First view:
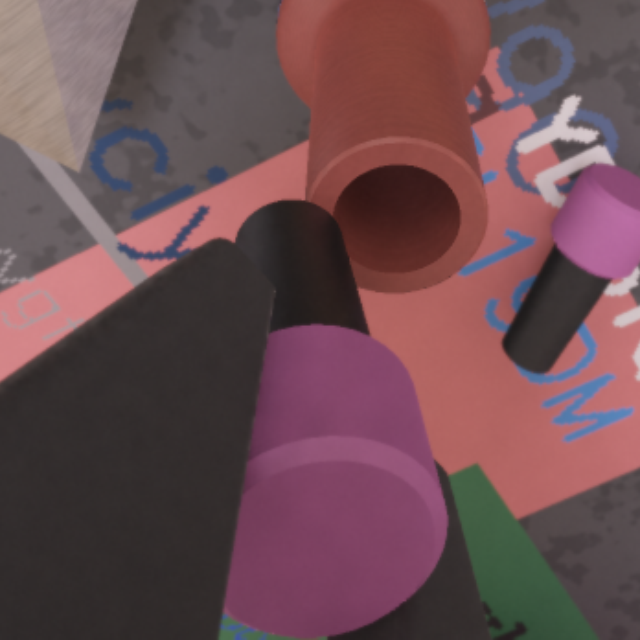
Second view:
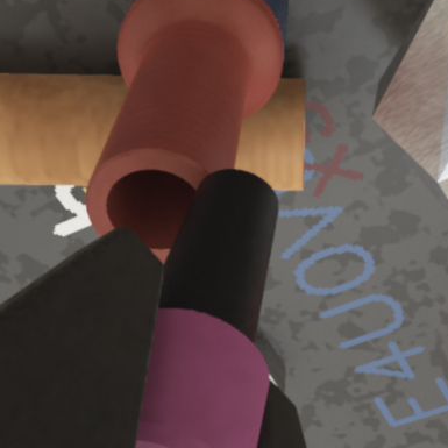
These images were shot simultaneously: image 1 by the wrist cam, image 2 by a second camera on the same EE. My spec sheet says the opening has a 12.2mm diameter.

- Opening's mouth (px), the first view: [396, 220]
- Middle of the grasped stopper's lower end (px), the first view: [289, 247]
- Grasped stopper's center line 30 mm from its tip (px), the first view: [313, 465]
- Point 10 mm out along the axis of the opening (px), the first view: [401, 283]
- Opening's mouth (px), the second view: [155, 210]
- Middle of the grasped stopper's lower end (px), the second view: [237, 202]
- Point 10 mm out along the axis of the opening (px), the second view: [140, 263]
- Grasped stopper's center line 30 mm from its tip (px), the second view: [172, 412]
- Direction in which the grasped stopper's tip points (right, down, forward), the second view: [0.14, -0.55, 0.82]
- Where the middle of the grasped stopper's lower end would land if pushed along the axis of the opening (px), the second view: [237, 198]
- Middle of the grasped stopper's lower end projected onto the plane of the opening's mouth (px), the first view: [289, 242]
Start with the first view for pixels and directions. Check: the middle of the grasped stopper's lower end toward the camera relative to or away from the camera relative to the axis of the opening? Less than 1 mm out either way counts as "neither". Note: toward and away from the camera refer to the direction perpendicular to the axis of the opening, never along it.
Away
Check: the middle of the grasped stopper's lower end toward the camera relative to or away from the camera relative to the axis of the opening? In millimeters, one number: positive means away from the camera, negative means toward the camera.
3
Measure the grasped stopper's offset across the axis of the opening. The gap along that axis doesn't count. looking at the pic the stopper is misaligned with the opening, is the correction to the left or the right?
to the right
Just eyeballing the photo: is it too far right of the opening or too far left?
It's too far left.
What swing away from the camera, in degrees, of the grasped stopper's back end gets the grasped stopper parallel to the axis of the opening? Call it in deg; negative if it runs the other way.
4
